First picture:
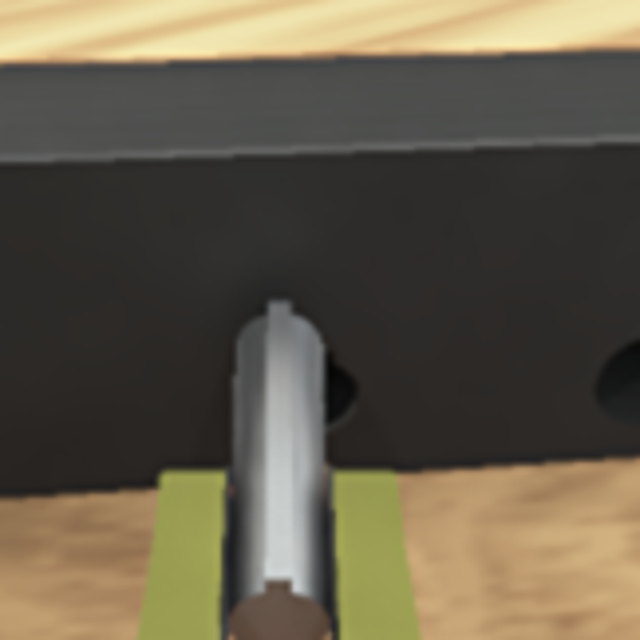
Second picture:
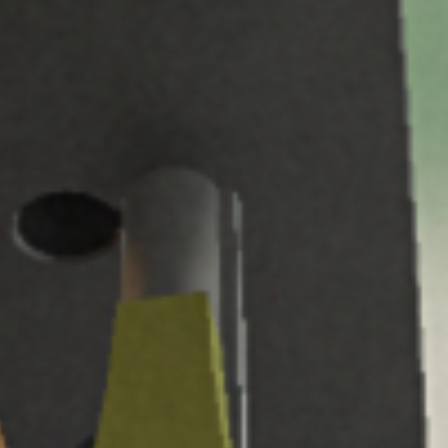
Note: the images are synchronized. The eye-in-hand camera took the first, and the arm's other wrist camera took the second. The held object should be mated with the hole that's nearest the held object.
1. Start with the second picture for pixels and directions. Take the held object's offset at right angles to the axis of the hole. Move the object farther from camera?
Yes

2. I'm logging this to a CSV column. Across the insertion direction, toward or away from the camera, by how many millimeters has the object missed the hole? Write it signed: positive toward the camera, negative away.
6.5

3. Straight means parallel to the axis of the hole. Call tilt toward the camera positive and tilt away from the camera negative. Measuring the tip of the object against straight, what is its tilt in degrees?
-9°

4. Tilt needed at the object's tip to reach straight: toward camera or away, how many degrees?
Toward, 9°

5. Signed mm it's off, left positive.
-9.9 mm

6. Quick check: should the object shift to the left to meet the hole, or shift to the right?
It should shift to the left.

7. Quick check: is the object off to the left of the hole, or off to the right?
It's off to the right.
